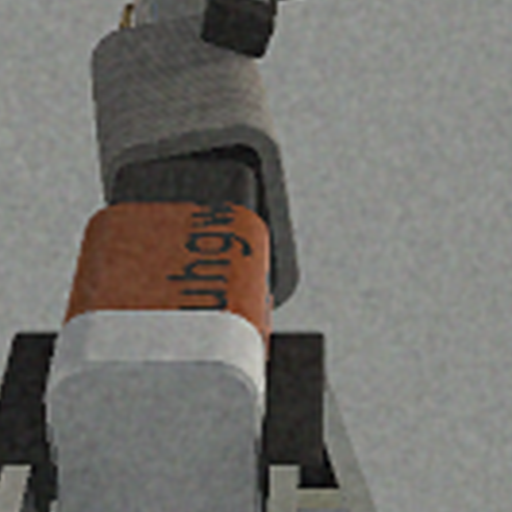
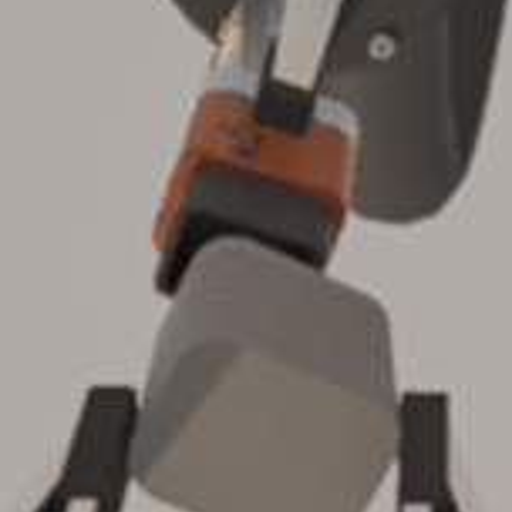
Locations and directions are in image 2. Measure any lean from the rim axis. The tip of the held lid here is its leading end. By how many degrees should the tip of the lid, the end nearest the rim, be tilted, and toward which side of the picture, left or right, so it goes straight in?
2° to the right
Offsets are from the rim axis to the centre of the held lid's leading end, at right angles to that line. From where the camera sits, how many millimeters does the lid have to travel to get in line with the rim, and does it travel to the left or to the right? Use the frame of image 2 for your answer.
5.5 mm, to the left
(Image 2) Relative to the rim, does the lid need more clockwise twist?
No.
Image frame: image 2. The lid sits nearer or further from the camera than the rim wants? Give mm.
Further, 1.6 mm.
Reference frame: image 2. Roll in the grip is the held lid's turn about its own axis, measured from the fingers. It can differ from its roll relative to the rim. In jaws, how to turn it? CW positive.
-27°
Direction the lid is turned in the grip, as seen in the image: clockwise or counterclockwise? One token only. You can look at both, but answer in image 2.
clockwise
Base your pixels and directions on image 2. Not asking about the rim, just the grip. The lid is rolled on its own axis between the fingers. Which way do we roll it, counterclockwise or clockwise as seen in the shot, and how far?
Counterclockwise, 27°
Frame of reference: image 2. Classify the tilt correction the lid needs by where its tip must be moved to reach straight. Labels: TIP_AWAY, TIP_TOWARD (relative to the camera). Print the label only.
TIP_TOWARD
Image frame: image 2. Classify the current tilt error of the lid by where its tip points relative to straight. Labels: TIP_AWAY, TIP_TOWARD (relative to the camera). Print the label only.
TIP_AWAY
